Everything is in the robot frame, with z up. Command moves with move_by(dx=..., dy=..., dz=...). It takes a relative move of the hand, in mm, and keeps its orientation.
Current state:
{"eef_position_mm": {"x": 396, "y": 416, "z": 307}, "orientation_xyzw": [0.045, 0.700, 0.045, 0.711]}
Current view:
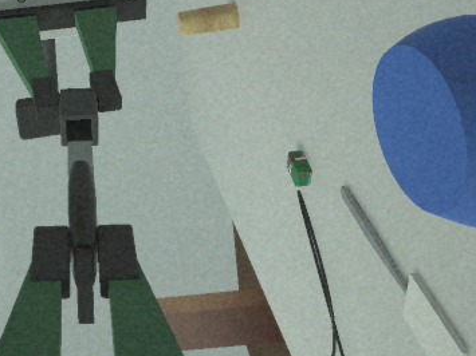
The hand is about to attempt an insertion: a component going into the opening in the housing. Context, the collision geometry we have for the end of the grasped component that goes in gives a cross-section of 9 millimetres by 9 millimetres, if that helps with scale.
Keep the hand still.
move_by(dx=0, dy=0, dz=0)
